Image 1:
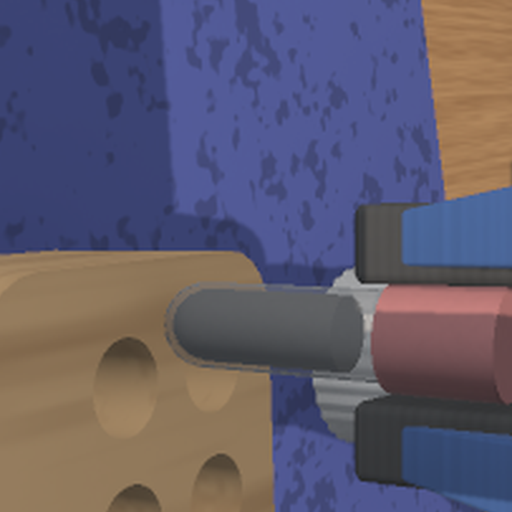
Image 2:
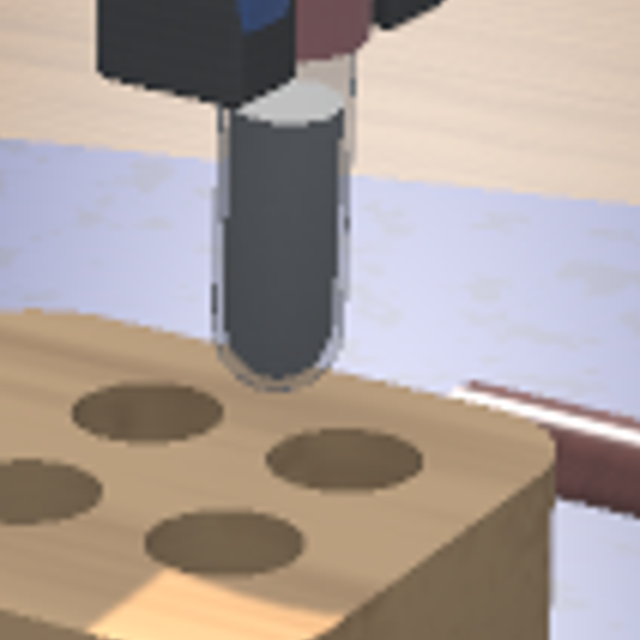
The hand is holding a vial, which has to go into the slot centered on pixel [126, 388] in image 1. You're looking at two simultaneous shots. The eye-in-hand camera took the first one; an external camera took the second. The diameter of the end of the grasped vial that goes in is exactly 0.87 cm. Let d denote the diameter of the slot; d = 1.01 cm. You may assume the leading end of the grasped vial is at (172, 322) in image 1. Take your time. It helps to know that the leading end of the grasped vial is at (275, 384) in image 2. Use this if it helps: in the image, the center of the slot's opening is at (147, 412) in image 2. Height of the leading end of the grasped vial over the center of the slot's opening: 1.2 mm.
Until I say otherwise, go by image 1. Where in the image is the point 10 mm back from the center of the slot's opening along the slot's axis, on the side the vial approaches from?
(208, 395)

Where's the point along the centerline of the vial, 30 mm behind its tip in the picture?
(445, 340)

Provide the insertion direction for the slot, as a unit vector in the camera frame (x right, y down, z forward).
[-0.84, 0.00, 0.55]

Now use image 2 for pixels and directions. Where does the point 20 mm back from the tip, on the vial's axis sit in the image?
(286, 103)

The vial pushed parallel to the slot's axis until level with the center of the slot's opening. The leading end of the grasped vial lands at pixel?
(275, 401)

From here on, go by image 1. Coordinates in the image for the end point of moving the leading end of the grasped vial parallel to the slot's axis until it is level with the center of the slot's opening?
(163, 321)

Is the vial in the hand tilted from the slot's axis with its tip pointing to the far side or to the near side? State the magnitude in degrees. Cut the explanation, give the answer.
Near side, 3 degrees

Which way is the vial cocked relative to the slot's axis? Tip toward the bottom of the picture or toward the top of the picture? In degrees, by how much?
Up, 1 degree

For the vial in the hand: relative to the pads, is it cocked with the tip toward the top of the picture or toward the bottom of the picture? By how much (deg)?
Up, 1 degree

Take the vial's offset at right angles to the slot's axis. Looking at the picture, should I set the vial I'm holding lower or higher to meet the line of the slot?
lower

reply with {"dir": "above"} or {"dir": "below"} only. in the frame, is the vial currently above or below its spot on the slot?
{"dir": "above"}

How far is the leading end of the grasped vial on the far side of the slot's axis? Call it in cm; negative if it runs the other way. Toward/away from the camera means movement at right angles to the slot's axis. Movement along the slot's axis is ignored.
0.51

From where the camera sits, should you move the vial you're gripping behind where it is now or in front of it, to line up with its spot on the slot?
In front
